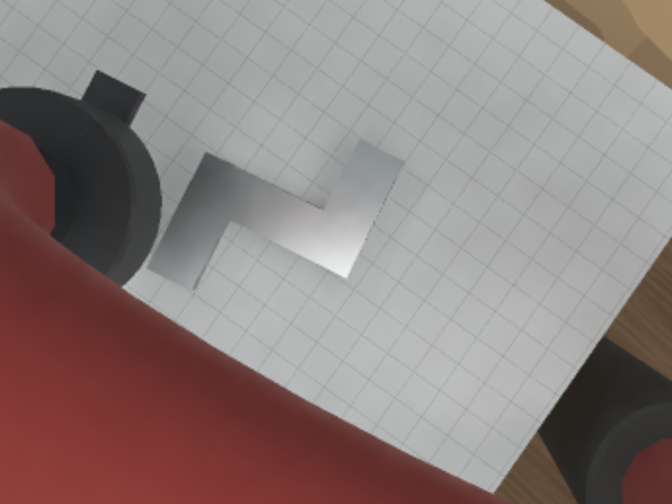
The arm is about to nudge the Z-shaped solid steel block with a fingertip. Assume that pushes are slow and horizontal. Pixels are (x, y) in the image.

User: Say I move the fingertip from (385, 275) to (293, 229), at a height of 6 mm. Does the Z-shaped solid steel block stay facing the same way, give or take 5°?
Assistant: Yes.
